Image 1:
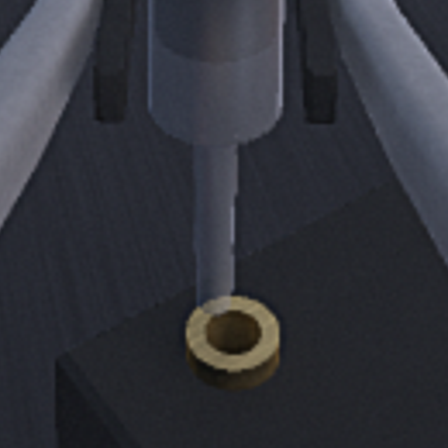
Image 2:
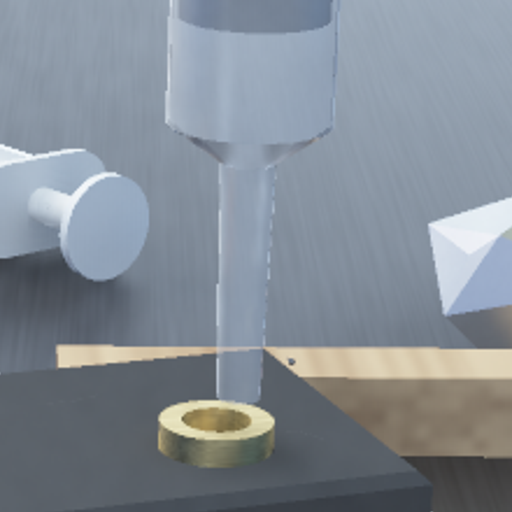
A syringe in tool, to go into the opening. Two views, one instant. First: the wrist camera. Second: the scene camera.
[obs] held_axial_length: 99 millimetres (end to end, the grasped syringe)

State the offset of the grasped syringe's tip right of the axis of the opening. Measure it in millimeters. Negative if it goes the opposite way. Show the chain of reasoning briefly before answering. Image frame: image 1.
Tip at (213, 301), opening at (233, 332)
Gap along the axis ≈ 2.5 mm
Pushed straight in, it lands at (213, 323)
Its miss has a component of 19.3 px left
Scale that way ≈ 10.26 px/mm
Offset = 19.3 / 10.26 = 1.9 mm
Answer: -1.9
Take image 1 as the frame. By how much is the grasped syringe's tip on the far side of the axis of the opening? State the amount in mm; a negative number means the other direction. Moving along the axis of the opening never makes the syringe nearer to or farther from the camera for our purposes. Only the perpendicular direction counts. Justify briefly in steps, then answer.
Image 1: tip at (213, 301), opening at (233, 332)
Image 2: tip at (238, 397), opening at (216, 419)
Let g be the gap along the axis, d the offset away from image 1's camera, and s the offset to the right in image 1
s ≈ -1.9 mm
In image 1 it looks 2.5 mm out along the axis: 0.74 g + 0.68 d + 0.01 s = 2.5
In image 2 it looks 1.8 mm out along the axis: 0.94 g - 0.34 d + 0.08 s = 1.8
Solving: g = 2.5 mm, d = 1.0 mm
Answer: +1.0
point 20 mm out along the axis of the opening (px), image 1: (234, 150)
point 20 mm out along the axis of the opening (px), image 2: (226, 173)
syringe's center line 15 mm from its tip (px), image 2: (246, 211)
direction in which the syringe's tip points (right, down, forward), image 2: [-0.02, 0.93, 0.37]
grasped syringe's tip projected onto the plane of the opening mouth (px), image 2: (236, 426)
